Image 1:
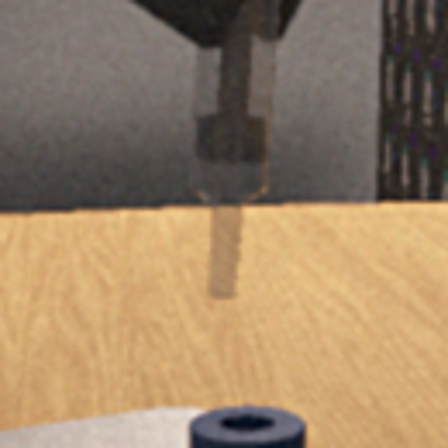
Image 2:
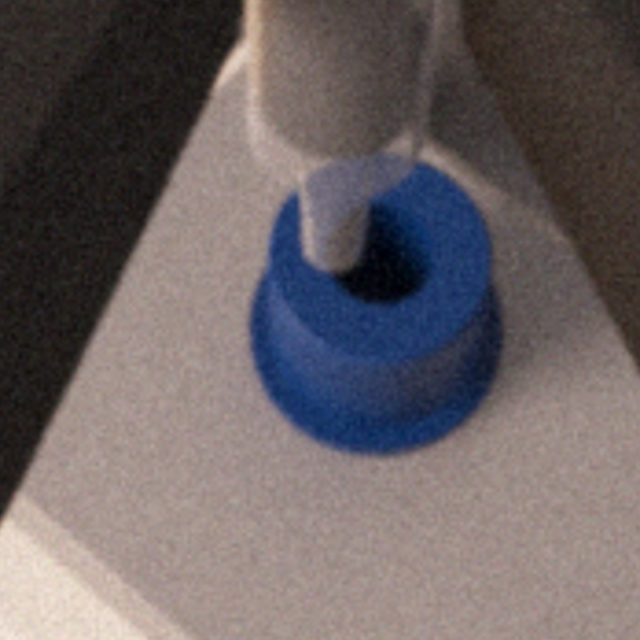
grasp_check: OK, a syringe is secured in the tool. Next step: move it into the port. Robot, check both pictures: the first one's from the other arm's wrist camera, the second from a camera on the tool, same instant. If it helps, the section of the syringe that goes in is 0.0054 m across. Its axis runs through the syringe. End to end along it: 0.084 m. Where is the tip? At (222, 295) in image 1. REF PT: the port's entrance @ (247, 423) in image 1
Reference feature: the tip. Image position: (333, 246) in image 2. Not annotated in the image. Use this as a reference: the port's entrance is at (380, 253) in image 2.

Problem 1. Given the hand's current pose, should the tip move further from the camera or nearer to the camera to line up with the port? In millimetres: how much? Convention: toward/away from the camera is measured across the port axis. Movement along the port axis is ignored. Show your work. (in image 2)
Image 2: tip at (333, 246), port at (380, 253)
Image 1: tip at (222, 295), port at (247, 423)
Let g be the gap along the axis, d the offset away from image 2's camera, and s the offset to the right in image 2
s ≈ -3.8 mm
In image 2 it looks 0.3 mm out along the axis: 0.39 g + 0.92 d + 0.02 s = 0.3
In image 1 it looks 20.6 mm out along the axis: 0.95 g - 0.18 d - 0.25 s = 20.6
Solving: g = 19.2 mm, d = -7.7 mm
Answer: further, 7.7 mm
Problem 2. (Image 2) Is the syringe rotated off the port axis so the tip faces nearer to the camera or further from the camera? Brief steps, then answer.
If it were straight, the syringe would be seen about 23° from end-on
It's seen about 27° from end-on
Its back end leans 27 - 23 = 4° further from the camera, so its tip points nearer to the camera
Answer: nearer
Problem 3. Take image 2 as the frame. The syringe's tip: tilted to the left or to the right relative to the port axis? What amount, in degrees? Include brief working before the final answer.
Tip at (333, 246)
30 mm back along its center line: (341, 30)
If it were straight, that would be at (335, 59)
The difference has a component of 5.0 px to the right
At about 15.51 px/mm, that's 5.0 / 15.51 = 0.3 mm
Its back end leans asin(0.3 / 30) = 1° that way, so its tip points to the left
Answer: left, 1 deg
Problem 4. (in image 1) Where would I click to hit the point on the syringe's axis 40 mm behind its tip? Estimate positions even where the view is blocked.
(236, 50)
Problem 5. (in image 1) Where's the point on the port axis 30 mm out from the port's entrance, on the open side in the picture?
(246, 240)
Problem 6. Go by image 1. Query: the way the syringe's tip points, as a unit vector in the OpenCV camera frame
[-0.10, 0.90, 0.43]
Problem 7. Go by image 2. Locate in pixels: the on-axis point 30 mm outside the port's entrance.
(389, 91)
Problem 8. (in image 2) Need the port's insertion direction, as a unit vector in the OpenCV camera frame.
[0.00, 0.53, 0.85]
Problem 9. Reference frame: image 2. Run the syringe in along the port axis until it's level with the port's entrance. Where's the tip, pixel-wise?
(332, 338)
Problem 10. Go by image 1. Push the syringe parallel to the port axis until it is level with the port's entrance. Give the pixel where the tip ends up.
(222, 408)
